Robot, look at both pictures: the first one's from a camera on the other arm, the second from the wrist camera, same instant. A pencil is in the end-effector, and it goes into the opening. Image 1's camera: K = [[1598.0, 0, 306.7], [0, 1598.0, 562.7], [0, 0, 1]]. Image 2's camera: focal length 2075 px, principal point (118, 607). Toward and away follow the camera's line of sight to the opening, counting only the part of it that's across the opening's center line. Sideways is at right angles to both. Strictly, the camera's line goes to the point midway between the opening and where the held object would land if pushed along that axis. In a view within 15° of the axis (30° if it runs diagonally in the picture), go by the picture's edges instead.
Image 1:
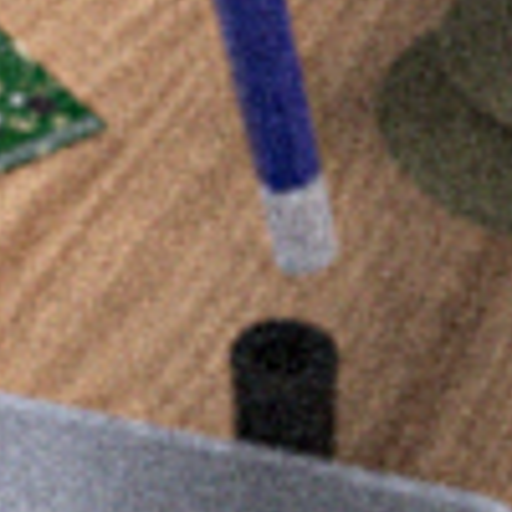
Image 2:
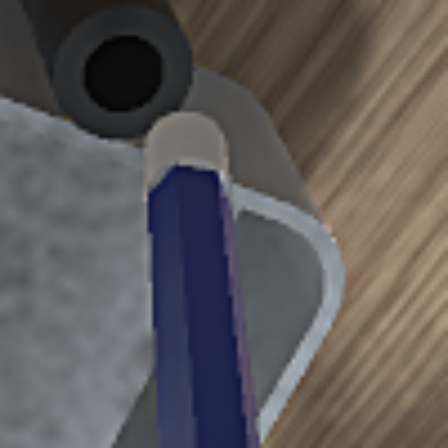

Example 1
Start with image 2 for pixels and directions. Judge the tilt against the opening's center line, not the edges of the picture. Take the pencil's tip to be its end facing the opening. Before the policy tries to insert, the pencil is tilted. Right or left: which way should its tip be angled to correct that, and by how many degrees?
Left, 8 degrees

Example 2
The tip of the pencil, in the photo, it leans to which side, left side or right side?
right

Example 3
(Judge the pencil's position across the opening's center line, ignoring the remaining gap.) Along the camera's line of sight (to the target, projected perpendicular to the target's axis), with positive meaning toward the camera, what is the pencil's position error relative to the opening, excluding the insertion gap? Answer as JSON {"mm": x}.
{"mm": -1.6}

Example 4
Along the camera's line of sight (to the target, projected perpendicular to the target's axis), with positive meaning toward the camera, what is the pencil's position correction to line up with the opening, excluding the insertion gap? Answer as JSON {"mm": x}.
{"mm": 1.6}

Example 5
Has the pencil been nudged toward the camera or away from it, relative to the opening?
Away from it

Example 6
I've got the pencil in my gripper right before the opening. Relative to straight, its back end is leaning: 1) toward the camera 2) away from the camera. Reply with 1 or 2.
1

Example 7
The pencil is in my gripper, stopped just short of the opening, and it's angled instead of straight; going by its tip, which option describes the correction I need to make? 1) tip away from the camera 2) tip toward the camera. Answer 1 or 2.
2

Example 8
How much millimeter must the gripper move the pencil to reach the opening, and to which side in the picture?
2.9 mm to the left
